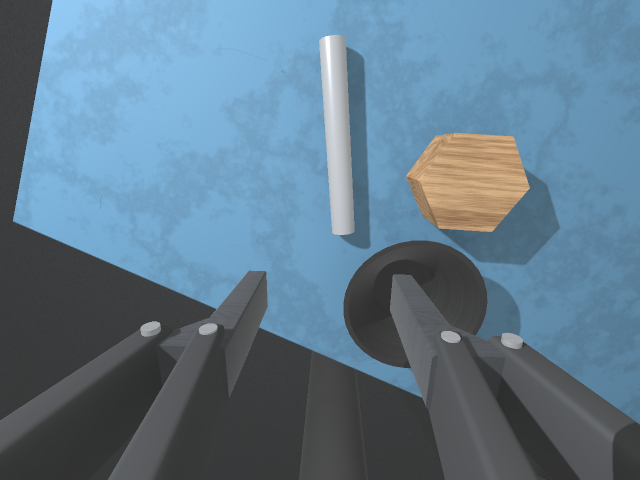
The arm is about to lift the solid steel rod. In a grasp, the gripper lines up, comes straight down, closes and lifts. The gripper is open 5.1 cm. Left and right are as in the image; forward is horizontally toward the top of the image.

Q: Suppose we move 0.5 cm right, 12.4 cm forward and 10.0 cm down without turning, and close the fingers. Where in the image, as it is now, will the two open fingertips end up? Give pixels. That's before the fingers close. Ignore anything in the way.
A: (299, 34) and (382, 34)

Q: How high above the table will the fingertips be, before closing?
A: 0.6 cm

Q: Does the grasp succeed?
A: Yes
